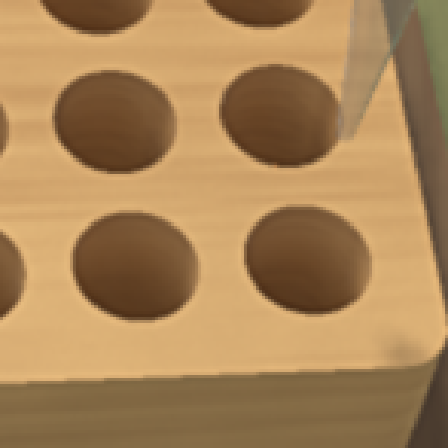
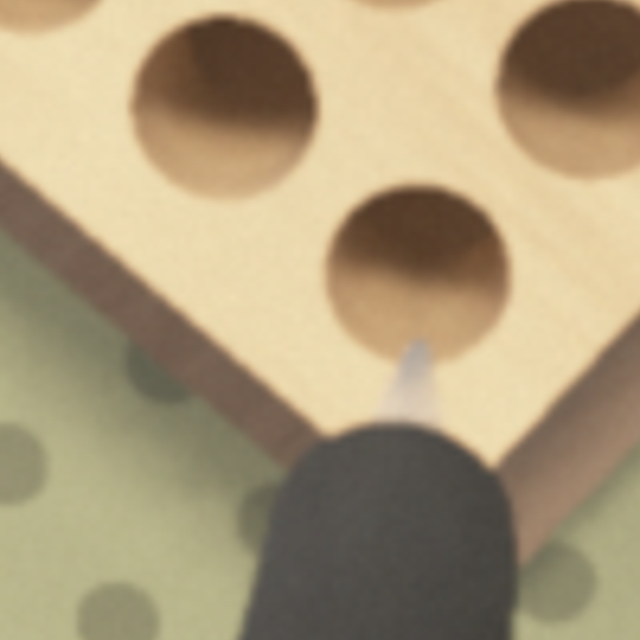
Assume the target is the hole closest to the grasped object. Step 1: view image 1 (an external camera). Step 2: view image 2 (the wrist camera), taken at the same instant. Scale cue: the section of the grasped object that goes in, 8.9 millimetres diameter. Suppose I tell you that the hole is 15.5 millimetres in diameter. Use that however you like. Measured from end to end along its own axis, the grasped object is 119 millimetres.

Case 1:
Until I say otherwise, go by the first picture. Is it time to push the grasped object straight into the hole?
Yes. It's lined up and straight, so guide it straight in.
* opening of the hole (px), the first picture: [307, 259]
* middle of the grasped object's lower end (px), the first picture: [344, 135]
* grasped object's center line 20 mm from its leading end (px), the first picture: [374, 33]
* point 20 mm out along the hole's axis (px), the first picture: [333, 168]
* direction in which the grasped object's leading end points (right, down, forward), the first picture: [-0.02, 0.60, 0.80]
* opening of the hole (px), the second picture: [418, 274]
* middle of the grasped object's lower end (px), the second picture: [418, 352]
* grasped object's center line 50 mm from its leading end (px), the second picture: [385, 587]
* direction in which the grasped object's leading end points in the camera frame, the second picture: [0.00, -0.32, 0.95]
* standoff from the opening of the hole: 25.5 mm
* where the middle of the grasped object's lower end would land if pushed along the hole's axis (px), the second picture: [430, 270]
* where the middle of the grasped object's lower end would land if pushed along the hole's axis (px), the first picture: [310, 252]
